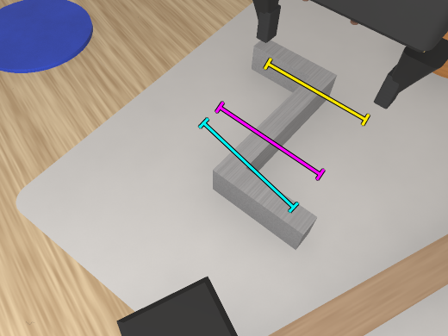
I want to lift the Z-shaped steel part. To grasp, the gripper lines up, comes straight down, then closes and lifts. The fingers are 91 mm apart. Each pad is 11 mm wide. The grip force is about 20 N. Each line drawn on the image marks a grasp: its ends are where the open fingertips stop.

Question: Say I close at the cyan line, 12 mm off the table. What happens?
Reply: A finger hits the Z-shaped steel part on the way in.
